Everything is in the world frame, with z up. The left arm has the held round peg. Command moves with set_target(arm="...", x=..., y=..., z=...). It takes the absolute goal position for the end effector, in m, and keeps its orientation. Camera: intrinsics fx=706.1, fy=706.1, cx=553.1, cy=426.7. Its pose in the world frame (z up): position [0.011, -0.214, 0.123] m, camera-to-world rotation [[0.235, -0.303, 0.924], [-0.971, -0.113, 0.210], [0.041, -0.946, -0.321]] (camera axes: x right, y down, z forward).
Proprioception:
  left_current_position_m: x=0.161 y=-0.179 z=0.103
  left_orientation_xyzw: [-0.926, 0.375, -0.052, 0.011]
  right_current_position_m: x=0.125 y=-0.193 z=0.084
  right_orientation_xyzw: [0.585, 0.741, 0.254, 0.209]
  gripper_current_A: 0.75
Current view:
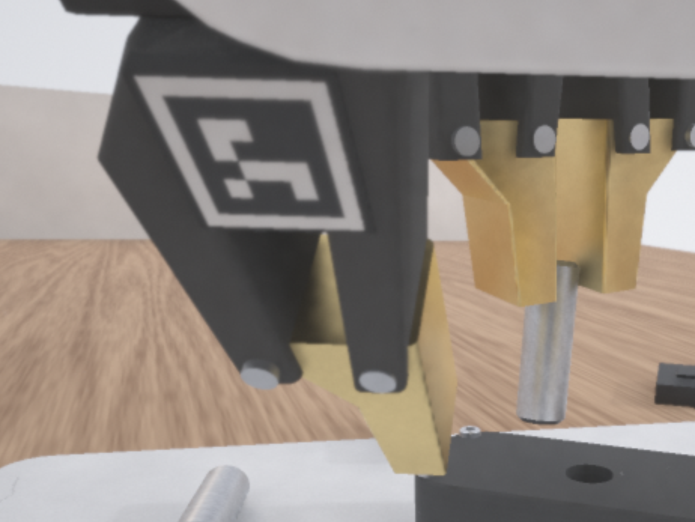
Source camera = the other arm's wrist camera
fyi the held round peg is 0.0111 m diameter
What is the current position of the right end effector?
x=0.125 y=-0.193 z=0.084
